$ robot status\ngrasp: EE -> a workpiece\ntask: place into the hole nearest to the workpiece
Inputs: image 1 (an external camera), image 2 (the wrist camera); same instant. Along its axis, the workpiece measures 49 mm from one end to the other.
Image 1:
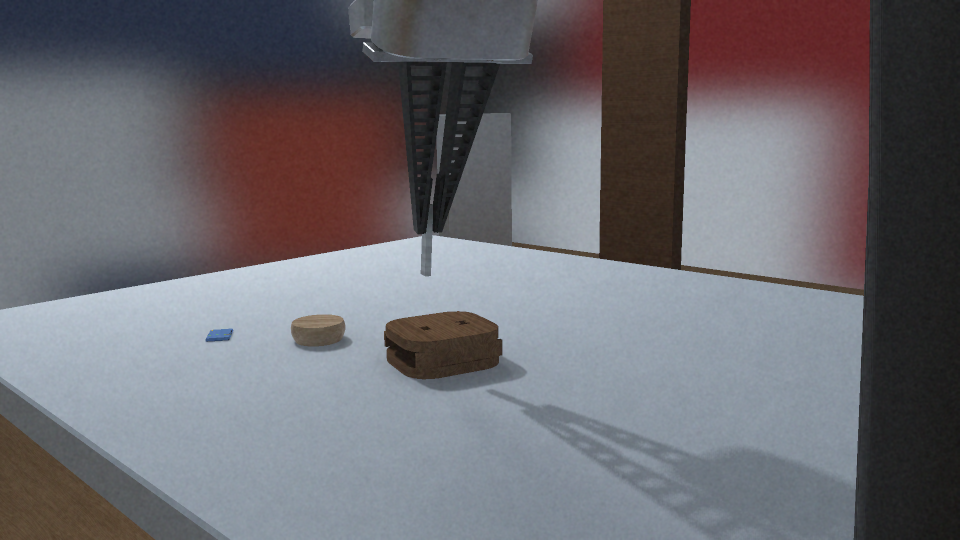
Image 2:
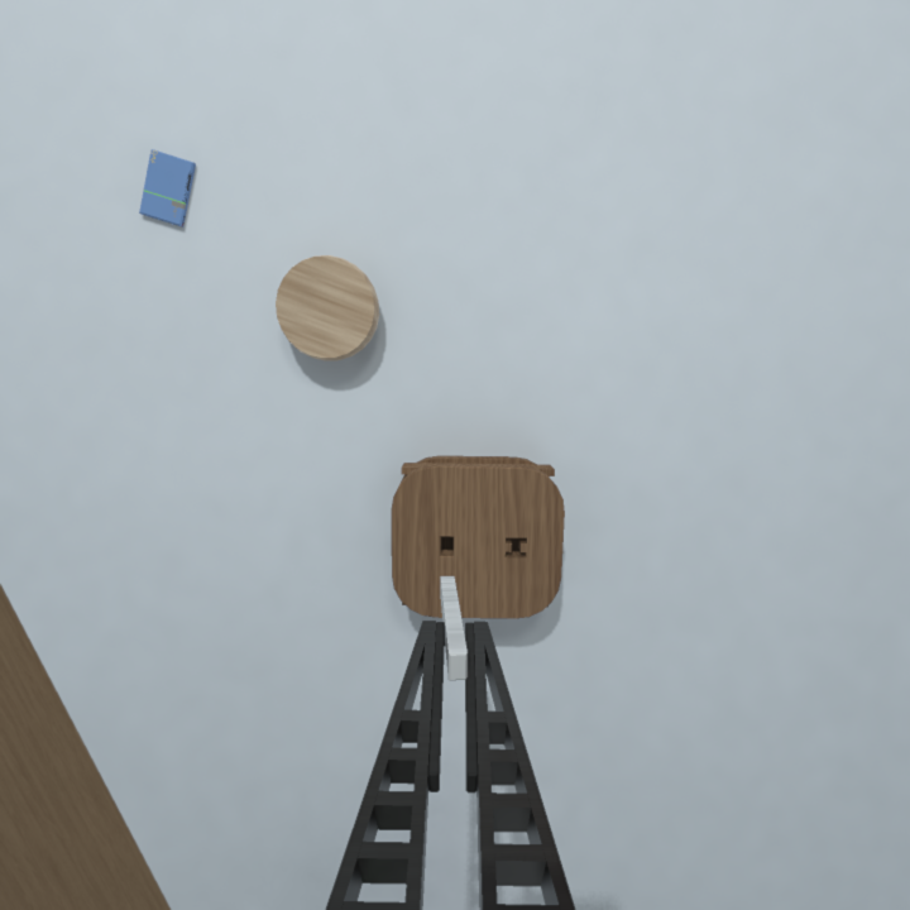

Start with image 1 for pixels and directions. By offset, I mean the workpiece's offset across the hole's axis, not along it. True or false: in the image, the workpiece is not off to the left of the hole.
True

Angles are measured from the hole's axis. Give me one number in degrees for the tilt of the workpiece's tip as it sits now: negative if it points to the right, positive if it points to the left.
+3.5°

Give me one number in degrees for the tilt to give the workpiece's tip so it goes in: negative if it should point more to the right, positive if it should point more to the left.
-3.5°

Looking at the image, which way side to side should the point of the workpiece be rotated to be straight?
Right

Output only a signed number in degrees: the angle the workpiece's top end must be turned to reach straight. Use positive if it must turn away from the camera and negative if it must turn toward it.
-2.7
